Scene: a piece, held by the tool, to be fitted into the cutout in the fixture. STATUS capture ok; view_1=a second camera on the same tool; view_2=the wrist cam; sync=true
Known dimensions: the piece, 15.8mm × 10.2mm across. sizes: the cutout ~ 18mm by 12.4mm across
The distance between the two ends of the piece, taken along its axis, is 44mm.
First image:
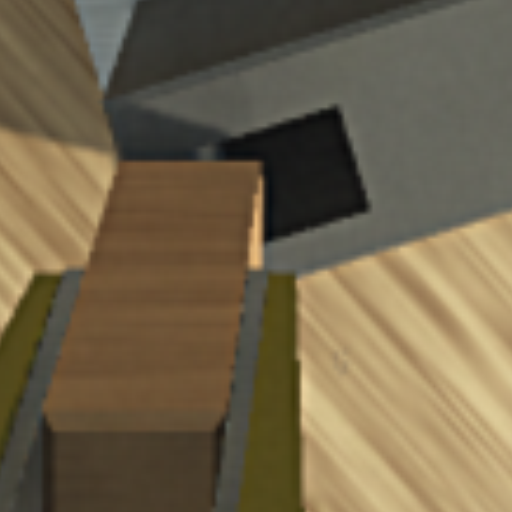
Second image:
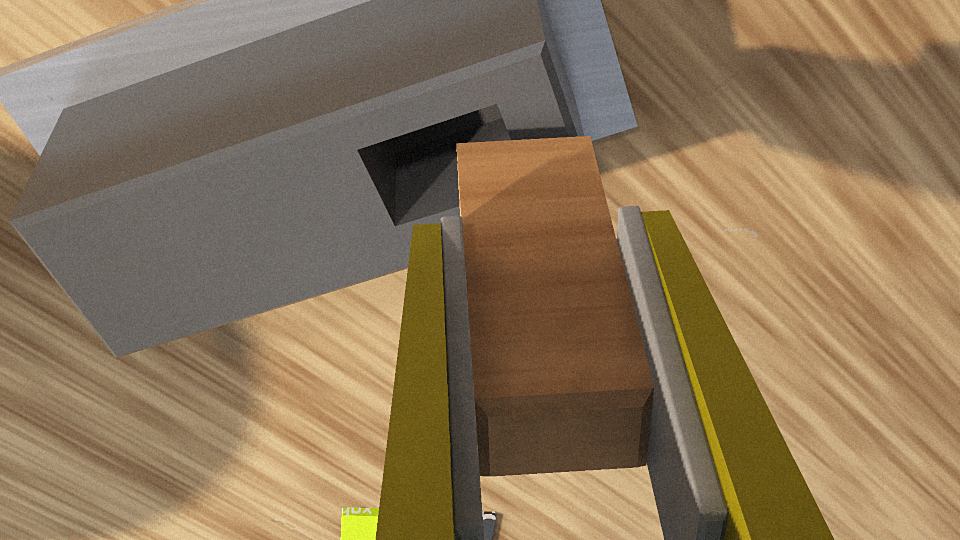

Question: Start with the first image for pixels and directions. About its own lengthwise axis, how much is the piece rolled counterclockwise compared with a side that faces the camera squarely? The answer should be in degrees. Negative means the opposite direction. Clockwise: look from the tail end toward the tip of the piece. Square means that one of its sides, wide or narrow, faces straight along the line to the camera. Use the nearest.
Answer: 11.9

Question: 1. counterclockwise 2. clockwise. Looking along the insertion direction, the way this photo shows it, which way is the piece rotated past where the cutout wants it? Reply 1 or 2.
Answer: 2

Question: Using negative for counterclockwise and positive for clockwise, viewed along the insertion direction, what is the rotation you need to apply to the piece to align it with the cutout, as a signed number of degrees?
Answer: -17.2°

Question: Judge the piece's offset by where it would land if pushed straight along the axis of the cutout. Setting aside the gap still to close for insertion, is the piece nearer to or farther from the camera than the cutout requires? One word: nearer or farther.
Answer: farther

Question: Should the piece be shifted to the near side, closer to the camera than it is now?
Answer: Yes

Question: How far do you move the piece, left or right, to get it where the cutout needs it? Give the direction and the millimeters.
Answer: 9.3 mm right
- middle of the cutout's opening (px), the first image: [278, 181]
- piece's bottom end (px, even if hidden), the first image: [191, 201]
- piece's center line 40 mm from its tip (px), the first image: [140, 446]
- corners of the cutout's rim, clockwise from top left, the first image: [186, 152], [338, 104], [371, 210], [218, 258]
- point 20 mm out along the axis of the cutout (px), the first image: [266, 284]
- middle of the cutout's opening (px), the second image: [444, 167]
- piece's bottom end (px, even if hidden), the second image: [522, 170]
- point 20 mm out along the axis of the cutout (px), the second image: [449, 267]
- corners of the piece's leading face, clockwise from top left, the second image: [465, 145], [579, 139], [577, 194], [468, 200]
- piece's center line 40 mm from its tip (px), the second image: [559, 408]
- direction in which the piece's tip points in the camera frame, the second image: [-0.05, -0.62, 0.78]
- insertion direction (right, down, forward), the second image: [-0.05, -0.62, 0.78]
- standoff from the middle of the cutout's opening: 2.8 mm
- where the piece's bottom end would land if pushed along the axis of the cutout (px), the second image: [520, 157]
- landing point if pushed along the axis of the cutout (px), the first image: [194, 188]
